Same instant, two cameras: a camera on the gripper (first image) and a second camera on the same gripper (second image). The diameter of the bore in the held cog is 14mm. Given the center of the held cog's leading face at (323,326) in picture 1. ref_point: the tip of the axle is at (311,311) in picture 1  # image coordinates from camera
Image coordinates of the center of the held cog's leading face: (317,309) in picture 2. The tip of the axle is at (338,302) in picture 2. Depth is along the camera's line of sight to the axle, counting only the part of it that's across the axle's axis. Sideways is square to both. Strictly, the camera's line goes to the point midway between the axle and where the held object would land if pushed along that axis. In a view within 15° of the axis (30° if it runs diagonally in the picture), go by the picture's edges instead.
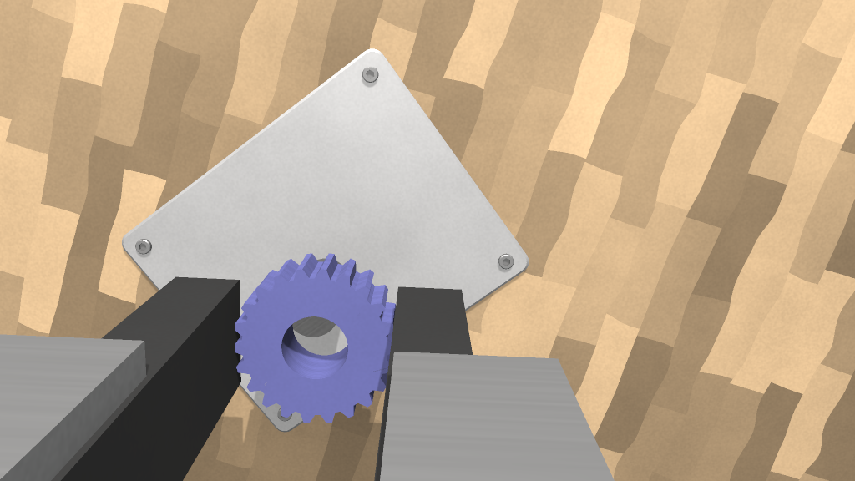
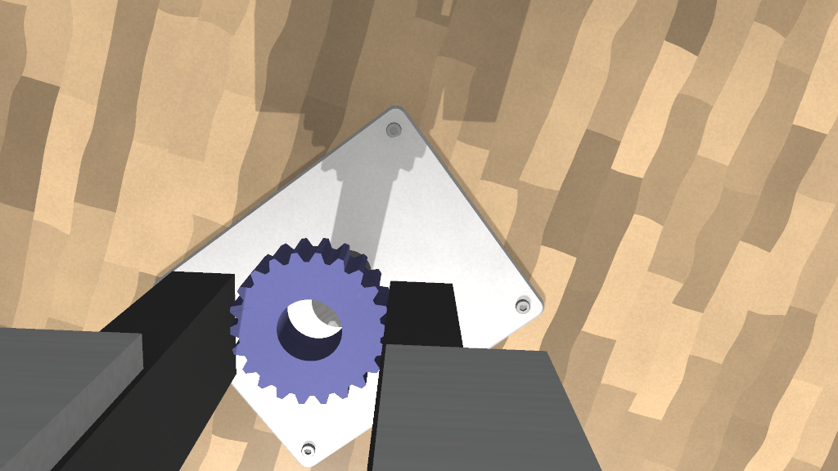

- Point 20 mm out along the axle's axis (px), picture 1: (297,342)
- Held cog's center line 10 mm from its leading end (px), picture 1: (316,342)
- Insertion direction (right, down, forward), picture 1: [0.00, -0.23, 0.97]
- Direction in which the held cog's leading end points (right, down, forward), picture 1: [0.00, -0.23, 0.97]
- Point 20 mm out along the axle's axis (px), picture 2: (327,333)
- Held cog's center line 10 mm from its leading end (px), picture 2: (311,325)
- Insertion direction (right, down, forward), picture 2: [0.00, -0.24, 0.97]
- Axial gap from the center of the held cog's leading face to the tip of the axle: 0.008 m
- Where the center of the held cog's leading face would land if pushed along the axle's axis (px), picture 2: (322,298)
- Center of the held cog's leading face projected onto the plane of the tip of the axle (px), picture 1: (328,315)

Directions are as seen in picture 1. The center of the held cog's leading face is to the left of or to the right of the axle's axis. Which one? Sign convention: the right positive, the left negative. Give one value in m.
+0.004

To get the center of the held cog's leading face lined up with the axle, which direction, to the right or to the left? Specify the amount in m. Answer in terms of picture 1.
Left, 0.004 m
